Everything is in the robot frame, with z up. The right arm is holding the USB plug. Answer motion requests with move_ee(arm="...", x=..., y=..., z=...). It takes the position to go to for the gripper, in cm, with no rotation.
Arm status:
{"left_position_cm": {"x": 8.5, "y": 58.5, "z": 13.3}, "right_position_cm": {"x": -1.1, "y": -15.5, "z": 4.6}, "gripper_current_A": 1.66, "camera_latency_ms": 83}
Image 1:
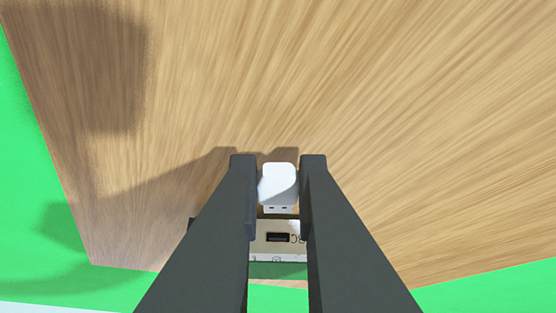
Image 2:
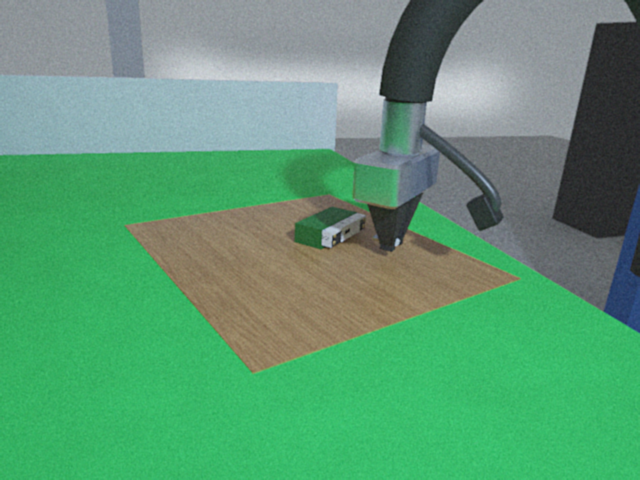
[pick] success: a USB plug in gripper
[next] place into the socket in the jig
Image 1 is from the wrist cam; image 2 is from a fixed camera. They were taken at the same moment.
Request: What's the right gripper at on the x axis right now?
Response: -1.1 cm
